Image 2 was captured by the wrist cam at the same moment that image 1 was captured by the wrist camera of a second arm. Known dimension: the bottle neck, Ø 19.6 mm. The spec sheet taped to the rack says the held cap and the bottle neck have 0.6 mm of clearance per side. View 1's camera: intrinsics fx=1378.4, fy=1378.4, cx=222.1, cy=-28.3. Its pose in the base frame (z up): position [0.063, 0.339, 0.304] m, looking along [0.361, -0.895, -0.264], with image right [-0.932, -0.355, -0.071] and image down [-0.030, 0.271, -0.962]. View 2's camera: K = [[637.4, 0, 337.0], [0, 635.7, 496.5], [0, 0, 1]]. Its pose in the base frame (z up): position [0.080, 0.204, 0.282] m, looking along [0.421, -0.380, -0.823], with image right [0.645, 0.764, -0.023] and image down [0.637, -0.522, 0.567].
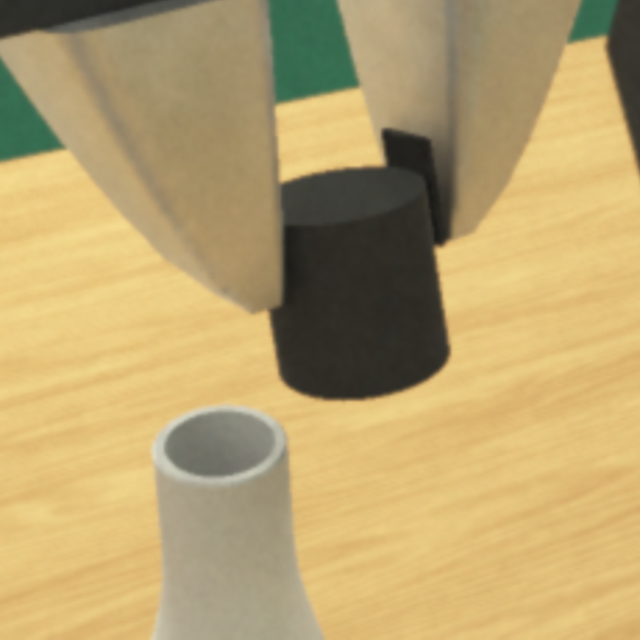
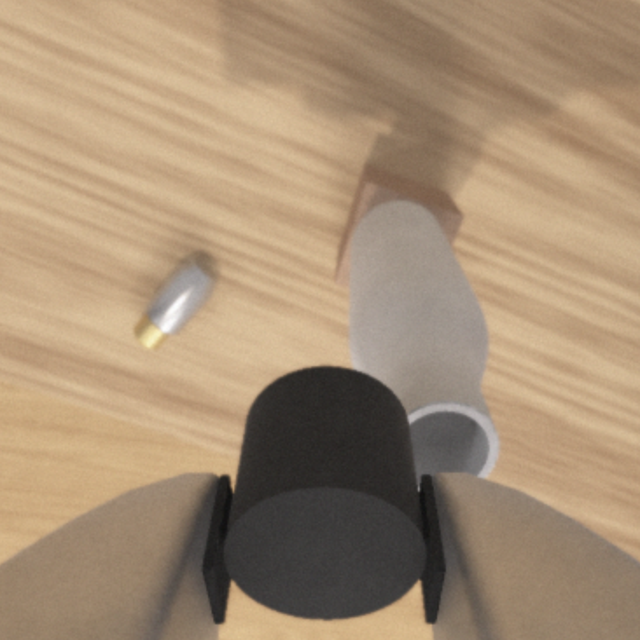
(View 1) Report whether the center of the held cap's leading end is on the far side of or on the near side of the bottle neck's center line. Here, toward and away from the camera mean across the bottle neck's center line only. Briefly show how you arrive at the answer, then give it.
View 1: leading end at [364, 361], bottle neck at [219, 442]
View 2: leading end at [327, 435], bottle neck at [442, 452]
Let g be the gap along the axis, d the offset away from view 1's camera, and s the offset to the right in view 1
s ≈ 21.4 mm
In view 1 it looks 9.1 mm out along the axis: 0.83 g + 0.56 d - 0.03 s = 9.1
In view 2 it looks -16.0 mm across the axis (right is positive): -0.71 d - 0.7 s = -16.0
Solving: g = 10.8 mm, d = 1.4 mm
So: Far side
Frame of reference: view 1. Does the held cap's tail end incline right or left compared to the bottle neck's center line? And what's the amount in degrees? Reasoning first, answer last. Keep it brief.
Leading end at [364, 361]
20 mm back along its center line: [342, 227]
If it were straight, that would be at [358, 233]
The difference has a component of 14.1 px left
At about 7.19 px/mm, that's 14.1 / 7.19 = 2.0 mm
Its tail end leans asin(2.0 / 20) = 6° that way, so its leading end points right
So: 6° left
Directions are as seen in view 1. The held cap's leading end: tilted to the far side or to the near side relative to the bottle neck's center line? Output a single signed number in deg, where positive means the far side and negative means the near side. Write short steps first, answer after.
If it were straight, the held cap would be seen about 59° from end-on
It's seen about 66° from end-on
Its tail end leans 66 - 59 = 7° to the far side, so its leading end points to the near side
So: -7
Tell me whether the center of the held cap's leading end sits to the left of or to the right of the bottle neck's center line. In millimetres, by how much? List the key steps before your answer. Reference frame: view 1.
Leading end at [364, 361], bottle neck at [219, 442]
Gap along the axis ≈ 10.9 mm
Pushed straight on, it lands at [367, 428]
Its miss has a component of 148.4 px right
Scale that way ≈ 6.95 px/mm
Offset = 148.4 / 6.95 = 21.4 mm
So: 21.4 mm right
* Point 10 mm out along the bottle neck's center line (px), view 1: [214, 381]
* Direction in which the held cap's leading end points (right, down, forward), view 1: [0.17, 0.98, 0.14]
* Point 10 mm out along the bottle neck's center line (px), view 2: [449, 484]
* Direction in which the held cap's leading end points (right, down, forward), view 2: [0.00, -0.69, 0.72]
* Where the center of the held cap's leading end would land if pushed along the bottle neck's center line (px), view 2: [329, 402]
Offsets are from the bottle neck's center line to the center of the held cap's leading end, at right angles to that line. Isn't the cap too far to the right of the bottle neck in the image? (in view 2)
No
